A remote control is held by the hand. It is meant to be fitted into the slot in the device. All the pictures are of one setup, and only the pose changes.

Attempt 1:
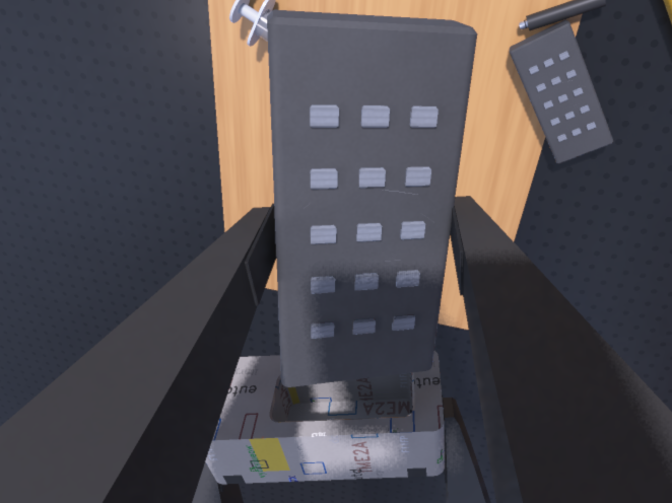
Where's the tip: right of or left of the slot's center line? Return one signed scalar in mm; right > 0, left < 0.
+4.7

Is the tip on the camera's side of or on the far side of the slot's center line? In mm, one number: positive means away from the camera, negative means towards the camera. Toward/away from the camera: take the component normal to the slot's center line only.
-2.8

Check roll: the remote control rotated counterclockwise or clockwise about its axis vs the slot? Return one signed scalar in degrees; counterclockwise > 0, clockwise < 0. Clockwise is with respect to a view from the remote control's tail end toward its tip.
+13

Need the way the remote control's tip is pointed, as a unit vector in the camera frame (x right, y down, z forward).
[-0.08, 0.89, 0.44]

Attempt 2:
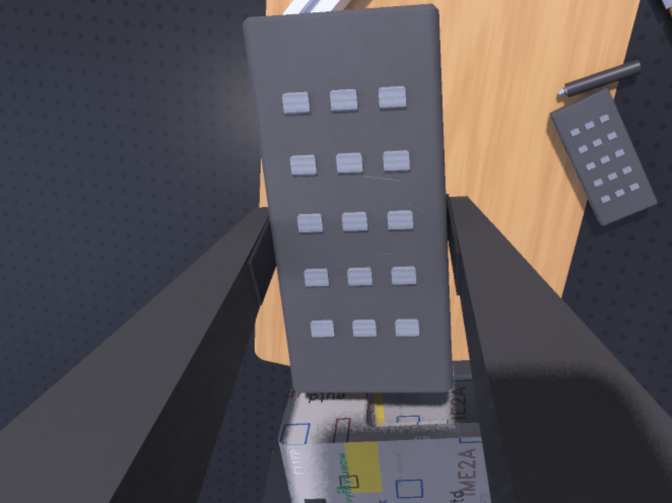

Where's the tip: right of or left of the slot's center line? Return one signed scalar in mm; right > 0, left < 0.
-15.9

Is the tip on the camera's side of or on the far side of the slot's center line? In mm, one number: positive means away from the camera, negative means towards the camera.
-1.0

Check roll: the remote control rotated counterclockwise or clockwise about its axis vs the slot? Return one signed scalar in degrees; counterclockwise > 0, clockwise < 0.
-4

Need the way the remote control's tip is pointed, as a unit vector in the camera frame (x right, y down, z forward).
[0.06, 0.96, 0.28]

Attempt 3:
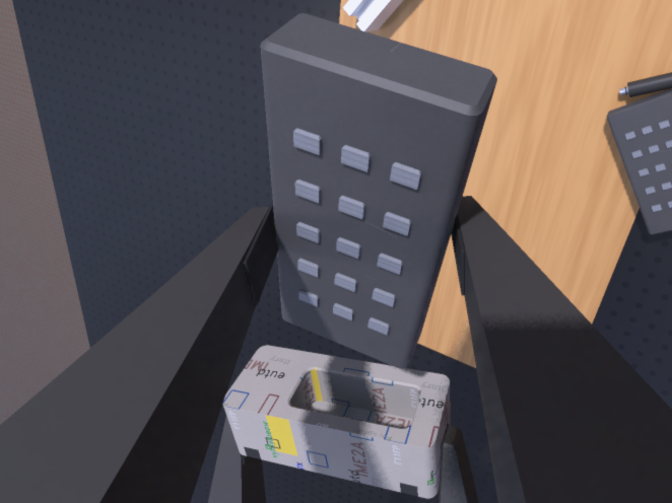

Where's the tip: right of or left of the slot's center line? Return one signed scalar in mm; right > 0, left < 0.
+2.2

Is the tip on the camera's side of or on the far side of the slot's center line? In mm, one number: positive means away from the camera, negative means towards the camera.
+0.6

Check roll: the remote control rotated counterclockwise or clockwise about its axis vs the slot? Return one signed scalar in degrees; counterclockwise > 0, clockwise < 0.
-5

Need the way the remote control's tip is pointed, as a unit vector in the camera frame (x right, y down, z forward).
[-0.13, 0.69, 0.71]

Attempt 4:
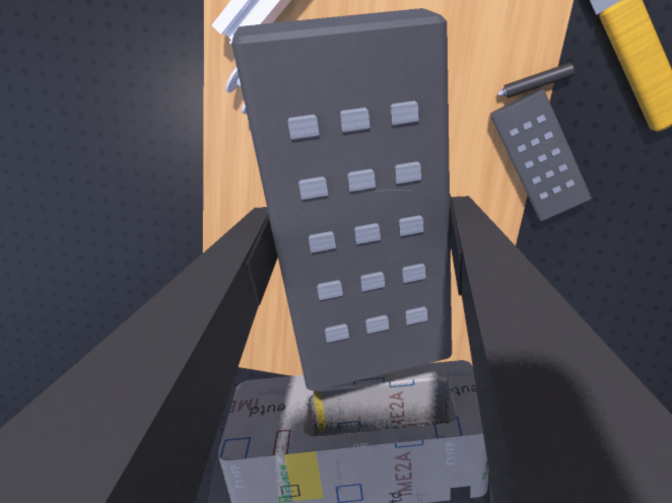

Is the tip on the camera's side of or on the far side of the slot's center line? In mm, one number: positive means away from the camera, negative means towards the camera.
+3.7

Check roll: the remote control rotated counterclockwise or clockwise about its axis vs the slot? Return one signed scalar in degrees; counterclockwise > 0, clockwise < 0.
+9

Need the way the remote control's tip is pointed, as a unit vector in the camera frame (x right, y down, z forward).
[0.06, 0.87, 0.48]

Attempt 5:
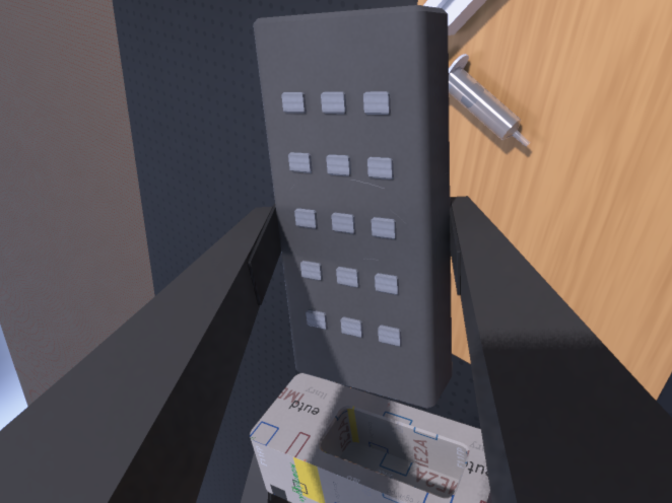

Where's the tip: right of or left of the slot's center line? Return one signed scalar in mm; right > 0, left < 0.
-2.9

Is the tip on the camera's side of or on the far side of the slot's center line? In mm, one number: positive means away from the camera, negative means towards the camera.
+1.5

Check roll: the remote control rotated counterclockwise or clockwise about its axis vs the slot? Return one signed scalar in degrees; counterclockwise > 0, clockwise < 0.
0

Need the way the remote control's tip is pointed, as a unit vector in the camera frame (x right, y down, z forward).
[0.04, 0.95, 0.31]

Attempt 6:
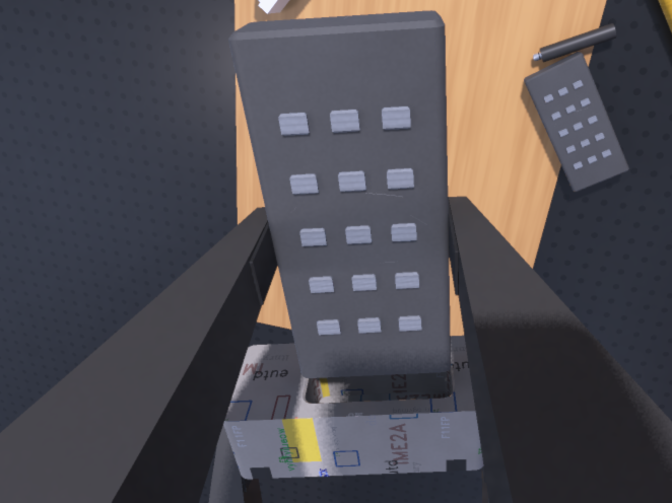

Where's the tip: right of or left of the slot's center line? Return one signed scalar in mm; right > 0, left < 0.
0.0

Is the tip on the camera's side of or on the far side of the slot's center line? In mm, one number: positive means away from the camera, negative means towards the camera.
0.0

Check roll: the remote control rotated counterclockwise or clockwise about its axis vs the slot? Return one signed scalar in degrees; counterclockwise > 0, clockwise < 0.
0

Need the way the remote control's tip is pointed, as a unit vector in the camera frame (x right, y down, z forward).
[0.06, 0.87, 0.48]

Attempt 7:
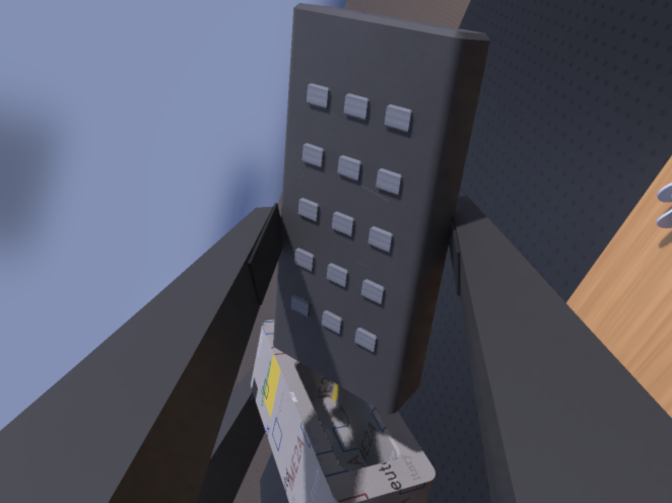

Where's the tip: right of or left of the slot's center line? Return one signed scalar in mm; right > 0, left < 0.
-2.2

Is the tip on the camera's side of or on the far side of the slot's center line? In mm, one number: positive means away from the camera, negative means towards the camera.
-1.6

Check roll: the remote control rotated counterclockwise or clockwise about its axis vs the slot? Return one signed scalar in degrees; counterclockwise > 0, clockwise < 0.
+31

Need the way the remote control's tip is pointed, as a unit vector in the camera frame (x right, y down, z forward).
[-0.15, 0.91, 0.38]

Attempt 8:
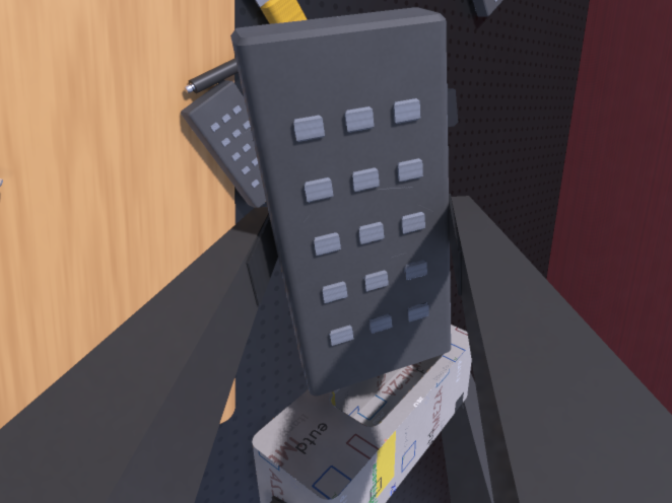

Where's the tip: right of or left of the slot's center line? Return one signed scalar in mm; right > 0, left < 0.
-4.5

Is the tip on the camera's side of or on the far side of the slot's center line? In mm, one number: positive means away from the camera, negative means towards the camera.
-6.2

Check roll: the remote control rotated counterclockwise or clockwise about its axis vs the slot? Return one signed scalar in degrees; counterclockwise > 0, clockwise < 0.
-34

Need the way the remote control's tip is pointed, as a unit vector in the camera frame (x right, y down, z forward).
[0.06, 0.87, 0.48]
